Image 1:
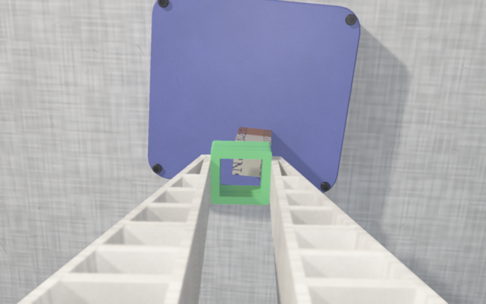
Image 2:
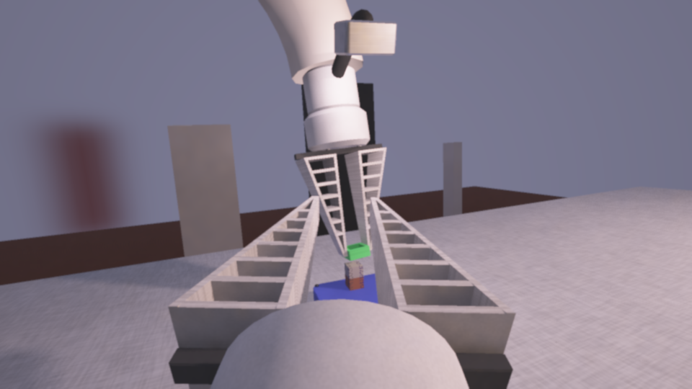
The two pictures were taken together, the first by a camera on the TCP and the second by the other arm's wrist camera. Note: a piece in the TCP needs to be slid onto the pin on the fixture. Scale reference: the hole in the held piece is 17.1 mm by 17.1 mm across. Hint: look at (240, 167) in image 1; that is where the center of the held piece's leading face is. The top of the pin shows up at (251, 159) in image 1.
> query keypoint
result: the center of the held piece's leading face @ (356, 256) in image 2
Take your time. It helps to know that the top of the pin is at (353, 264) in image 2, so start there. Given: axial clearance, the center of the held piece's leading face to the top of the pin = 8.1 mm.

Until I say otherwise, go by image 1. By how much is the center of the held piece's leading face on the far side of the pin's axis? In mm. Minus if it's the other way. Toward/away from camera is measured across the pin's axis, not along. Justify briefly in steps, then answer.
Image 1: leading end at (240, 167), pin at (251, 159)
Image 2: leading end at (356, 256), pin at (353, 264)
Let g be the gap along the axis, d the offset away from image 1's camera, and s the offset to the right in image 1
s ≈ -3.8 mm
In image 1 it looks 4.1 mm out along the axis: 0.31 g + 0.95 d + 0.03 s = 4.1
In image 2 it looks 8.5 mm out along the axis: 0.93 g + 0.35 d - 0.09 s = 8.5
Solving: g = 8.1 mm, d = 1.8 mm
So: 1.8
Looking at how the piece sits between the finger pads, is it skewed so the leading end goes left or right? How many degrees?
0°
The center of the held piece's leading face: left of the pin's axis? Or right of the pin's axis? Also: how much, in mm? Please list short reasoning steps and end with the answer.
Leading end at (240, 167), pin at (251, 159)
Gap along the axis ≈ 8.1 mm
Pushed straight on, it lands at (242, 161)
Its miss has a component of 8.6 px left
Scale that way ≈ 2.25 px/mm
Offset = 8.6 / 2.25 = 3.8 mm
So: Left, 3.8 mm
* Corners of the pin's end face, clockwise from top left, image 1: (235, 140), (270, 144), (267, 178), (232, 174)
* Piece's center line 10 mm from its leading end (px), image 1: (240, 177)
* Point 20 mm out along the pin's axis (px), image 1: (248, 174)
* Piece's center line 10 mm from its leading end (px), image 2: (354, 247)
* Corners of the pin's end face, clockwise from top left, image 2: (344, 262), (357, 260), (363, 265), (349, 267)
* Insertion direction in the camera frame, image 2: [0.05, 0.99, 0.15]
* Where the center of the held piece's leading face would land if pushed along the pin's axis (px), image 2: (356, 263)
